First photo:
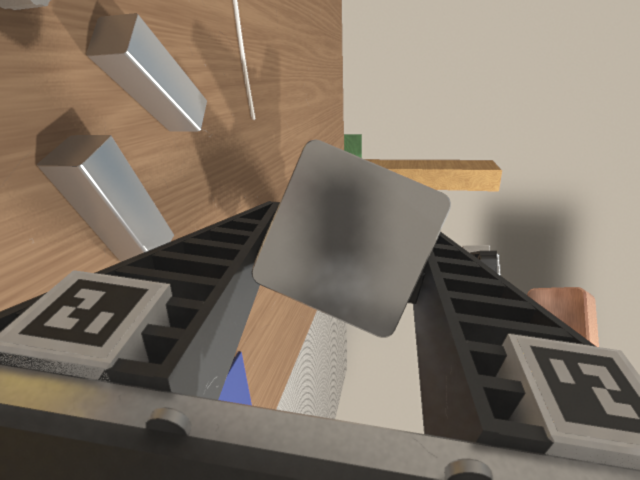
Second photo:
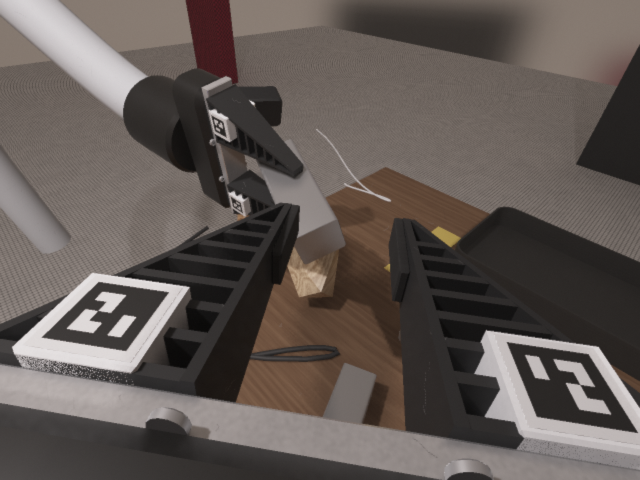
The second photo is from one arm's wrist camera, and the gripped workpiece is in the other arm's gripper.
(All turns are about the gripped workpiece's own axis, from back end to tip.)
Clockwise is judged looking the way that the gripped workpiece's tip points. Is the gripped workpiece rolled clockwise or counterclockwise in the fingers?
clockwise

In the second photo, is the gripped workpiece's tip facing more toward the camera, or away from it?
toward

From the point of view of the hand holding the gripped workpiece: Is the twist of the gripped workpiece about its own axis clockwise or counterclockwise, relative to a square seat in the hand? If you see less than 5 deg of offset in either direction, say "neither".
clockwise

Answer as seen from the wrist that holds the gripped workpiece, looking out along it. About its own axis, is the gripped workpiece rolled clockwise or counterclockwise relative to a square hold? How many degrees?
16 deg clockwise
